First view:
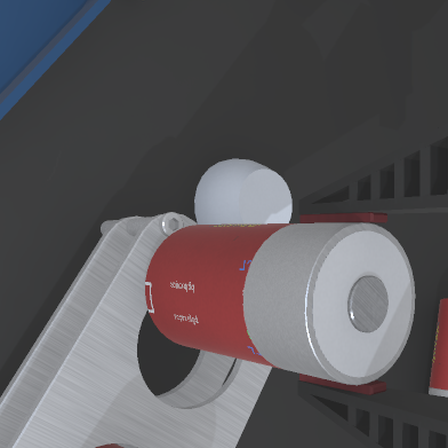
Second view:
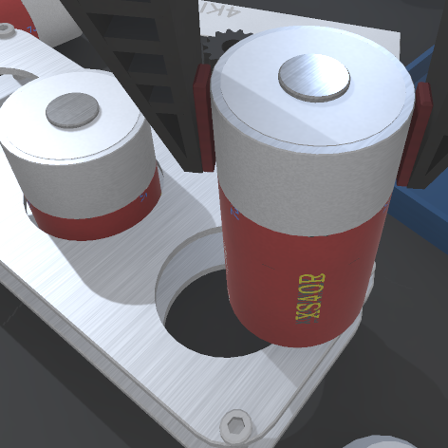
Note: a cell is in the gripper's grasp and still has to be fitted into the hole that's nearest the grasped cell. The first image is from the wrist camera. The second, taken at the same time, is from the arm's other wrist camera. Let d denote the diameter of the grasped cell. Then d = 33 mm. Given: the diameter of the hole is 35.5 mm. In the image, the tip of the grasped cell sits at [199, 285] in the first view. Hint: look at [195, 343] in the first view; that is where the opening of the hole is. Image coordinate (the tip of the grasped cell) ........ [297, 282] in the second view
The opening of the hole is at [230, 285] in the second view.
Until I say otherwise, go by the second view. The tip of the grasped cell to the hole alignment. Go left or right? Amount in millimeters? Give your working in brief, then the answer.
Tip at [297, 282], hole at [230, 285]
Gap along the axis ≈ 2.8 mm
Pushed straight in, it lands at [296, 288]
Its miss has a component of 65.5 px right
Scale that way ≈ 4.15 px/mm
Offset = 65.5 / 4.15 = 15.8 mm
So: 15.8 mm left
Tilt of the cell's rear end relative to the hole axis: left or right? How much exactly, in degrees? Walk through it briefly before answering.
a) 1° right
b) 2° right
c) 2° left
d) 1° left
Tip at [297, 282]
50 mm back along its center line: [309, 130]
If it were straight, that would be at [318, 136]
The difference has a component of 8.8 px left
At about 5.73 px/mm, that's 8.8 / 5.73 = 1.5 mm
Its rear end leans asin(1.5 / 50) = 2° that way, so its tip points right
So: c
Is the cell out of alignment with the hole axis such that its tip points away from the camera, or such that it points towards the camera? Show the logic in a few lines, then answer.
Tip at [297, 282]
50 mm back along its center line: [309, 130]
If it were straight, that would be at [318, 136]
The difference has a component of 5.4 px away from the camera
At about 4.06 px/mm, that's 5.4 / 4.06 = 1.3 mm
Its rear end leans asin(1.3 / 50) = 1° that way, so its tip points towards the camera
So: Towards
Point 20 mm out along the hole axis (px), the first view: [240, 350]
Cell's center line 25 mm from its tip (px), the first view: [256, 291]
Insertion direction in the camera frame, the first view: [-0.70, 0.02, 0.71]
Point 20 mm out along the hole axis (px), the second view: [229, 238]
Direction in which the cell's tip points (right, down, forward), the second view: [-0.08, 0.69, 0.72]
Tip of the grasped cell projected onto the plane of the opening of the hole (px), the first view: [193, 285]
